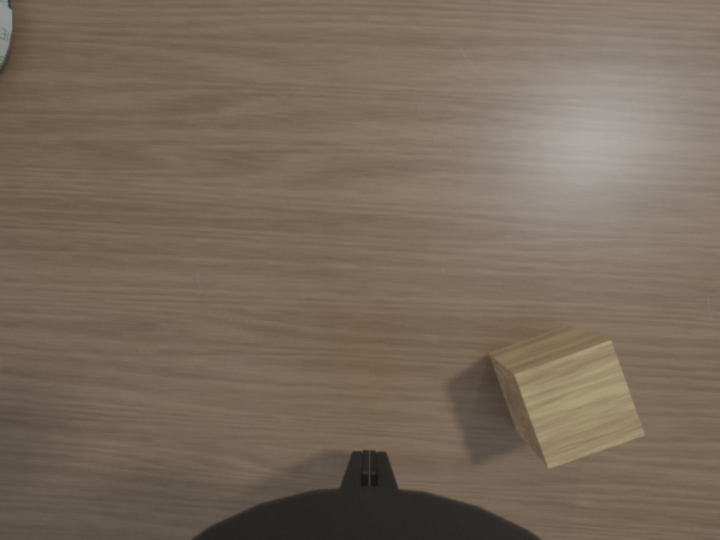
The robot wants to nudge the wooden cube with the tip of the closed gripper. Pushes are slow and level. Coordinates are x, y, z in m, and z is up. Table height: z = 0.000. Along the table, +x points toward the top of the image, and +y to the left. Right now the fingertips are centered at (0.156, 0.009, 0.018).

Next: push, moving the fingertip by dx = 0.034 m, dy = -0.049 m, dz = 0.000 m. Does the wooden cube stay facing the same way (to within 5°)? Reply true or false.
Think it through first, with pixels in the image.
The push goes from (369, 472) to (520, 371).
In the image, it goes mostly right.
The center of mass is at (559, 390).
The push's line passes above the center of mass.
Pushing right, above the center of mass, turns it clockwise.
Answer: false

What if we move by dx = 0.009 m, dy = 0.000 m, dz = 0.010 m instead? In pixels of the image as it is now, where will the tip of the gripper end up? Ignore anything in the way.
(369, 457)

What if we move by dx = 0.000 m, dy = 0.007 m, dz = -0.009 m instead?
(348, 459)

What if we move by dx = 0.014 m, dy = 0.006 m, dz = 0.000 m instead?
(349, 430)

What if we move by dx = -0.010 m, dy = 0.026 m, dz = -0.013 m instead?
(296, 481)

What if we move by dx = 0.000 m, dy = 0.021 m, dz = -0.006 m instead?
(309, 463)
